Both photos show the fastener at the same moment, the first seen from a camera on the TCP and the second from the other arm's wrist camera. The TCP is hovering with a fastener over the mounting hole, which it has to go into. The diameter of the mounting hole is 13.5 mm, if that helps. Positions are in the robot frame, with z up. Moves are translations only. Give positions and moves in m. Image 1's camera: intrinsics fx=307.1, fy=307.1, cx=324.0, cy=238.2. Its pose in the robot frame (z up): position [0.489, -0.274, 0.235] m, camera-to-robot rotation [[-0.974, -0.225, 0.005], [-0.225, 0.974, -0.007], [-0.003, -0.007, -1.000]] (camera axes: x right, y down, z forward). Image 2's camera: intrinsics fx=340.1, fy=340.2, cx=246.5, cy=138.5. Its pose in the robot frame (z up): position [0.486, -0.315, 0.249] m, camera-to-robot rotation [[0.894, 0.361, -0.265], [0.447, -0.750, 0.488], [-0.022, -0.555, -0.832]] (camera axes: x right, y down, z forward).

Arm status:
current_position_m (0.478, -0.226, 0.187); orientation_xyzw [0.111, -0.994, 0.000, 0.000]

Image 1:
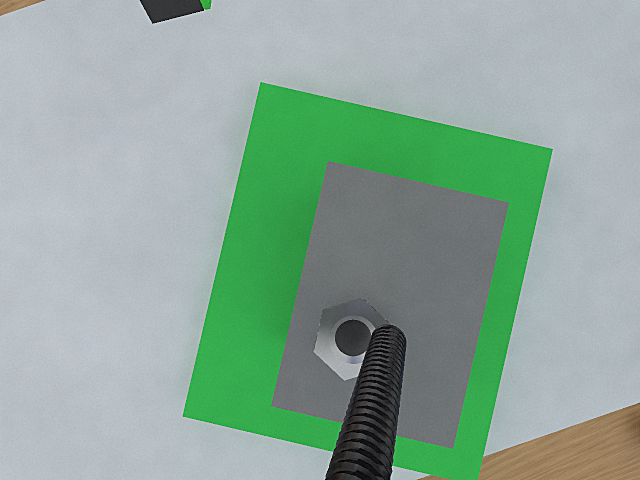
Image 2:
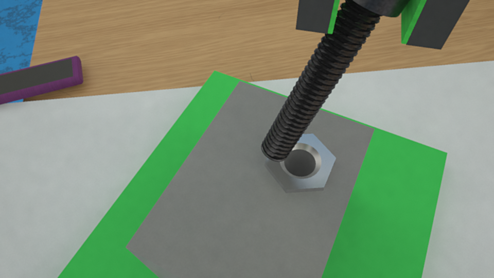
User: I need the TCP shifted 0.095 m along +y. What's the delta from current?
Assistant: (0.000, 0.095, 0.000)

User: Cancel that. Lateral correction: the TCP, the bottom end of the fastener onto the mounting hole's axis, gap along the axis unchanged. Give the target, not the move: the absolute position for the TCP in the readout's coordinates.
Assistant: (0.488, -0.221, 0.187)
